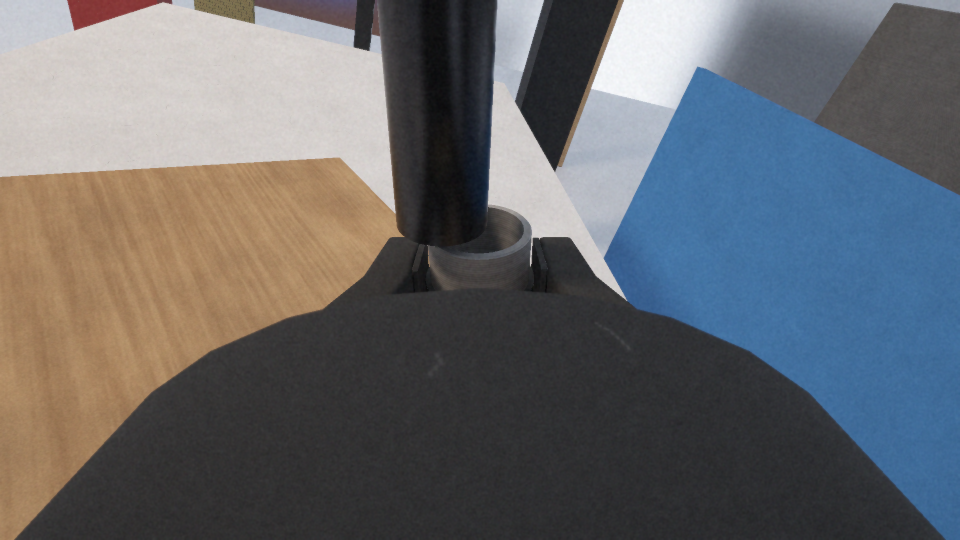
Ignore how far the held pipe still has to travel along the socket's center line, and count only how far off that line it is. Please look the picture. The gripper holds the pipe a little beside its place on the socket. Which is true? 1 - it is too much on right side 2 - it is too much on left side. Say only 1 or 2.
2
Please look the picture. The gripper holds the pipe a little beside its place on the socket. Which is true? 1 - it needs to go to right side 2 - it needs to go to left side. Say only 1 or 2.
1
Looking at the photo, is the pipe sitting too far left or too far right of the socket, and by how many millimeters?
Too far left, 9.1 mm
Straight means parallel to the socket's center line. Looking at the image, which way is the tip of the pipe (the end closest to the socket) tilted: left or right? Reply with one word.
left
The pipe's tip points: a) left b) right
a
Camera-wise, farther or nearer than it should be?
Nearer
